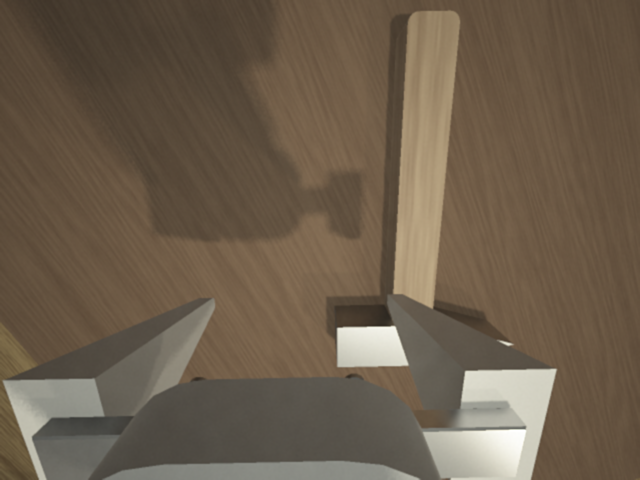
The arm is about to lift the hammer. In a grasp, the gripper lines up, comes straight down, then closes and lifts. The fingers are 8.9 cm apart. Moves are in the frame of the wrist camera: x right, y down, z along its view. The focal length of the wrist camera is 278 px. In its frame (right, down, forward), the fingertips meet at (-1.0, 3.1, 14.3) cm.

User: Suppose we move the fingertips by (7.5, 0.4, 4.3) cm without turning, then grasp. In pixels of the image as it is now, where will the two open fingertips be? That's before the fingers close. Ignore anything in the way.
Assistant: (350, 293) and (483, 290)

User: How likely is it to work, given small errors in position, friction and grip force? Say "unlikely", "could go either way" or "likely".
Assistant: could go either way

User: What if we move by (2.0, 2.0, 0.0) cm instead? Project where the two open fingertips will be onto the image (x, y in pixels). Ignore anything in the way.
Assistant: (252, 341) and (425, 338)

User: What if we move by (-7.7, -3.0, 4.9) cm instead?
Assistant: (130, 242) and (259, 240)

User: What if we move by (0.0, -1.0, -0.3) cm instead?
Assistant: (212, 284) and (388, 280)

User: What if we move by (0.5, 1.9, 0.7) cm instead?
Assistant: (228, 334) and (394, 331)

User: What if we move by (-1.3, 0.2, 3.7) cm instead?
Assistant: (215, 292) and (353, 289)

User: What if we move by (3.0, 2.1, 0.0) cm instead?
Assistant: (272, 342) and (444, 339)

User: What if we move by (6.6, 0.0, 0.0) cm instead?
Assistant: (342, 302) and (515, 298)

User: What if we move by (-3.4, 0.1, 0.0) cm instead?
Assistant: (149, 303) and (322, 300)
